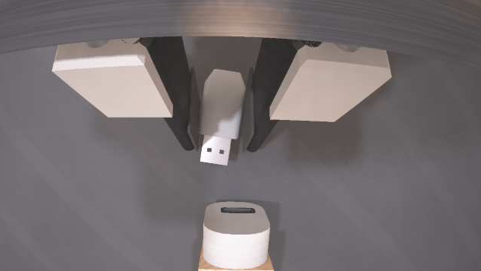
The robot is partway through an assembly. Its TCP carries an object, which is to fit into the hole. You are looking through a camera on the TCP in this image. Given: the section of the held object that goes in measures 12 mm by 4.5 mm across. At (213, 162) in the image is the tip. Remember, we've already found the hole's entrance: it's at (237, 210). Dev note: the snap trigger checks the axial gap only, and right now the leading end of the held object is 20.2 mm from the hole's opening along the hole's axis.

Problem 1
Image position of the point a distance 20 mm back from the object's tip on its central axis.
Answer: (220, 117)
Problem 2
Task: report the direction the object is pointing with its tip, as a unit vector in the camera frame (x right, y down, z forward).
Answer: [-0.14, 0.98, 0.15]
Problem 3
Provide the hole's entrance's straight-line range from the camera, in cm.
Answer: 12.7 cm
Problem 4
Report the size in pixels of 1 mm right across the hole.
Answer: 2.3
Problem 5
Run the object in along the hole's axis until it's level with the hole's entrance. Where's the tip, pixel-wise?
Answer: (212, 207)
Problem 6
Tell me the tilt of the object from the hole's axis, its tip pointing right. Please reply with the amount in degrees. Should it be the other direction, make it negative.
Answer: -7
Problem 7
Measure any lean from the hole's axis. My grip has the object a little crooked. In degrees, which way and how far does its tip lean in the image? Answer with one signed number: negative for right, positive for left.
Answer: 7°
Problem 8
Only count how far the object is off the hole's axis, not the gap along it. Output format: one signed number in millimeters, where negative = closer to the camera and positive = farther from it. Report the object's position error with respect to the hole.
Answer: 3.0
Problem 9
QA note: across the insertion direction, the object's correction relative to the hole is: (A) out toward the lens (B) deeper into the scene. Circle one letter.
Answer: A
